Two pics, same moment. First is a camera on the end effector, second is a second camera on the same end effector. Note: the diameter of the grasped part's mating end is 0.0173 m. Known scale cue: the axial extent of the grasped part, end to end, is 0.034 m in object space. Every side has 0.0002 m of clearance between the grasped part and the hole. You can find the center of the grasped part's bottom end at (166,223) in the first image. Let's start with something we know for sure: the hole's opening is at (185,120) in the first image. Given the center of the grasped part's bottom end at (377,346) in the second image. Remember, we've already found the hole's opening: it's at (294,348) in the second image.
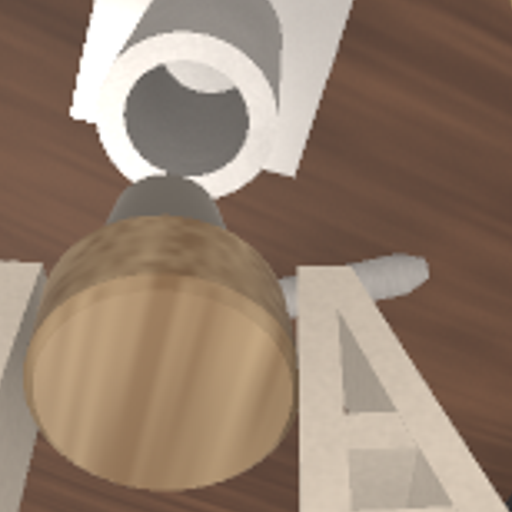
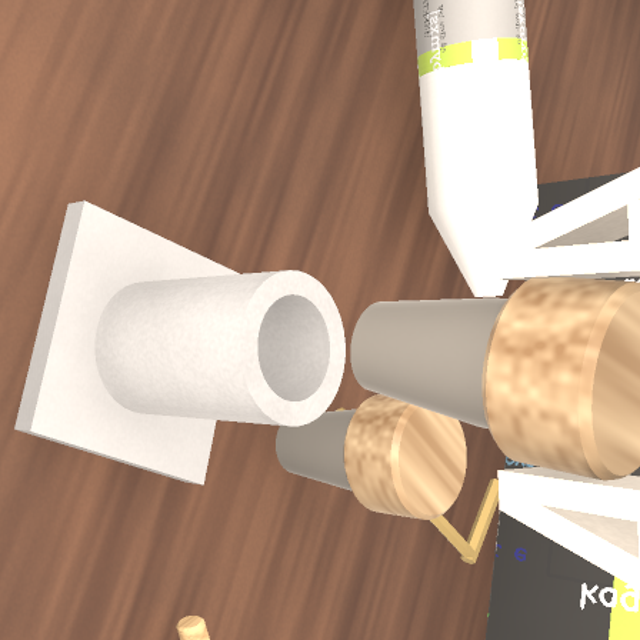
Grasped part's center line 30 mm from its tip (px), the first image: (162,373)
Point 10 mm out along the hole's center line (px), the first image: (176,151)
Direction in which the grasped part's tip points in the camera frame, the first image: [-0.13, -0.30, 0.94]
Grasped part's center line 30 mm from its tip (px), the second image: (599,378)
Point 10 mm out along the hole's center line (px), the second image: (345,348)
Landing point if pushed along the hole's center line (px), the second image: (273,346)
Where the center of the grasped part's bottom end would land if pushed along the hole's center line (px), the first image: (185,153)

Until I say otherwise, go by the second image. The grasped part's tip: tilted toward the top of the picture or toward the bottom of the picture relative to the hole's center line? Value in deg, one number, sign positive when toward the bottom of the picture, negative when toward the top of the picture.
-7.5

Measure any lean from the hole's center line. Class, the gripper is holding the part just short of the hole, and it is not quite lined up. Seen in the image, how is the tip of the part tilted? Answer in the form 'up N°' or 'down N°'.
up 7.5°

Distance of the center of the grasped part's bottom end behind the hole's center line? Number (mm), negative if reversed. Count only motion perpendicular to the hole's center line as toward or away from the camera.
-5

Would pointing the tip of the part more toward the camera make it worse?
Yes
